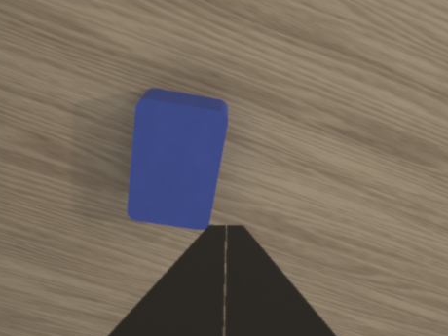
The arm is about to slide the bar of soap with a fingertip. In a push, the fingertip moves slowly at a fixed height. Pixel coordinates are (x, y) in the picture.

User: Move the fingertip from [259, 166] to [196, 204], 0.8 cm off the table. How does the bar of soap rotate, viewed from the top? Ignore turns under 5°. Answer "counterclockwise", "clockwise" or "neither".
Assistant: clockwise
